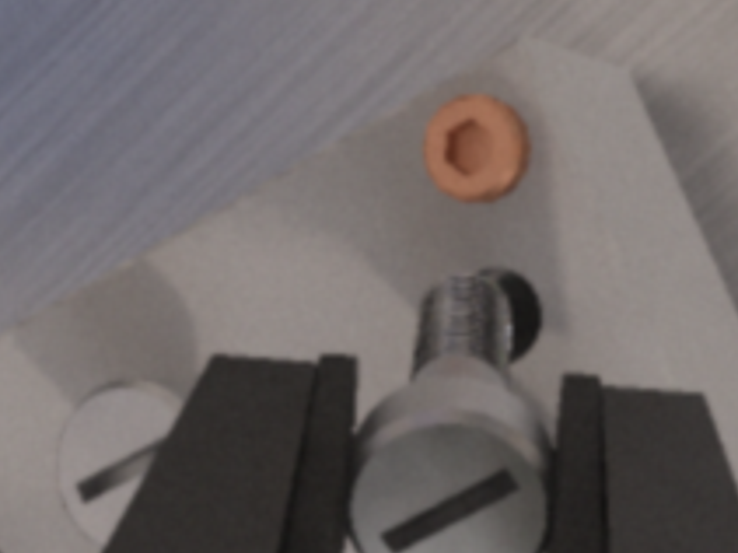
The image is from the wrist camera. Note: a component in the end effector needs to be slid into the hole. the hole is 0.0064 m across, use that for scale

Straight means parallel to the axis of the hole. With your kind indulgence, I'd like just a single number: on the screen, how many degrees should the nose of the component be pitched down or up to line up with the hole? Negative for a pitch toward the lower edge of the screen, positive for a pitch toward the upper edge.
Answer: -21°

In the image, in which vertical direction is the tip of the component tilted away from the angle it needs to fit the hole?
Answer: Up

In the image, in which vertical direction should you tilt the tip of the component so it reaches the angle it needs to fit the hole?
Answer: Down

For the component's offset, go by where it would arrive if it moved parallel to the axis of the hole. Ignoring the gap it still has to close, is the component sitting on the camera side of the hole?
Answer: No

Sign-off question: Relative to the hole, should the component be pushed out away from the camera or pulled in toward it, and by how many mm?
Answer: In toward the camera, 2 mm

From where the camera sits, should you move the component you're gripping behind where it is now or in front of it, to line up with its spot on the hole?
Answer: In front

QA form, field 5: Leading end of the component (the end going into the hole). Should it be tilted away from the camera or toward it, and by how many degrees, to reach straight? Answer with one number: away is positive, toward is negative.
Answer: -23°
